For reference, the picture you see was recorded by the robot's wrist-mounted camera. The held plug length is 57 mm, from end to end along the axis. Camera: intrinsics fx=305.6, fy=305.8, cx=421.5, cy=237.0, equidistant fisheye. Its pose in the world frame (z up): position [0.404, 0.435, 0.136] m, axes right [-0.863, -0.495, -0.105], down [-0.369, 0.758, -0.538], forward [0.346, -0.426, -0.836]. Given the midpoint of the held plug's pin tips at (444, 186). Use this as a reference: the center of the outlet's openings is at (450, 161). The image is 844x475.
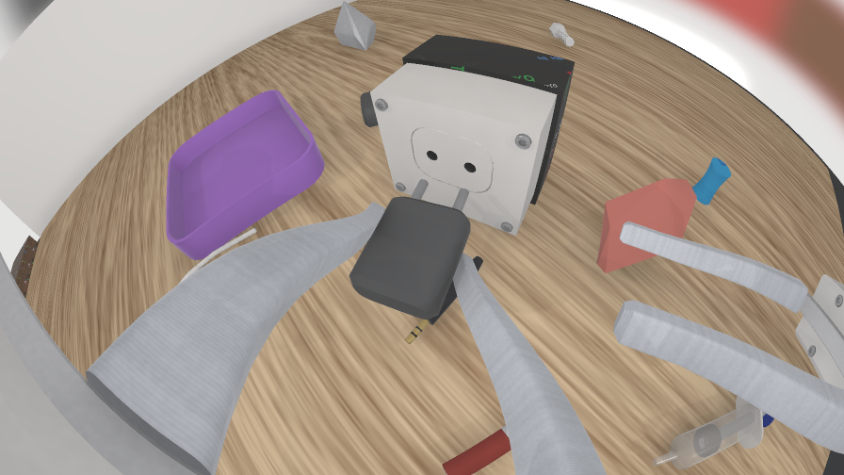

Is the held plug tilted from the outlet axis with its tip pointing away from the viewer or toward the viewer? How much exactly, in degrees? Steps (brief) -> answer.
Tip at (444, 186)
50 mm back along its center line: (397, 285)
If it were straight, that would be at (381, 278)
The difference has a component of 1.9 px toward the viewer
At about 0.71 px/mm, that's 1.9 / 0.71 = 2.7 mm
Its rear end leans asin(2.7 / 50) = 3° that way, so its tip points away from the viewer
Answer: 3 deg away
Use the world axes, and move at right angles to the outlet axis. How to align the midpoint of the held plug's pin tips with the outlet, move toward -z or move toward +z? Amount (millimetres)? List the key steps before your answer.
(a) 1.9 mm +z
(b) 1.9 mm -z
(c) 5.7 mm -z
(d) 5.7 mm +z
Move to the right ≈ -4.0 mm, along [-0.90, 0.00, -0.43]
Move away from the viewer ≈ -4.4 mm, along [0.43, 0.00, -0.90]
z: -4.0 × -0.43 + -4.4 × -0.9 = 5.7 mm
Answer: d
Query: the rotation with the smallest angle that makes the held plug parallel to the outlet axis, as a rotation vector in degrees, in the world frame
[0, 0, -8]
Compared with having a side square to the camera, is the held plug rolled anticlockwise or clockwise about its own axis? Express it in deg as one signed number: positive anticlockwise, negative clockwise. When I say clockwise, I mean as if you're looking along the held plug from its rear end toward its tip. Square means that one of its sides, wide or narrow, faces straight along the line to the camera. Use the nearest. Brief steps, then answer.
Across its tip, its midline runs from (420, 180) to (469, 192)
Square to the camera, that would run from (420, 175) to (467, 197)
So it's rolled about 20° anticlockwise
Answer: 20
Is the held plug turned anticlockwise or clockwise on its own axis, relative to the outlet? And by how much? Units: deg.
1 deg anticlockwise
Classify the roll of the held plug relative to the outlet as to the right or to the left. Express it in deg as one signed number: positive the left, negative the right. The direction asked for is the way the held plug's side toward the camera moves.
1
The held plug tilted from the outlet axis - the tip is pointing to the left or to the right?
left
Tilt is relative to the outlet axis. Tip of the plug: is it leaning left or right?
Left.
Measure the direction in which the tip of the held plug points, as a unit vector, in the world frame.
[0.13, -0.99, 0.00]
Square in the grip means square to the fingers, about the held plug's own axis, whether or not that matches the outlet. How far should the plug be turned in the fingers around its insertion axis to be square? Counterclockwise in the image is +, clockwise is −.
-29°
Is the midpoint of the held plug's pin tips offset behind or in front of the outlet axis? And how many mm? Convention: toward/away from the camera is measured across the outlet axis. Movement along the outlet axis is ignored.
4.4 mm behind
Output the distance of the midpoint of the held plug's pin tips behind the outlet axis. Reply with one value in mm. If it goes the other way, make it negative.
4.4
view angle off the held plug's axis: 52 deg
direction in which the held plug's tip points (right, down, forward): [0.37, -0.80, 0.47]
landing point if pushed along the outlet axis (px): (454, 171)
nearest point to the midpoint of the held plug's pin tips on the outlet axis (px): (440, 176)
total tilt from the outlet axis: 8 deg
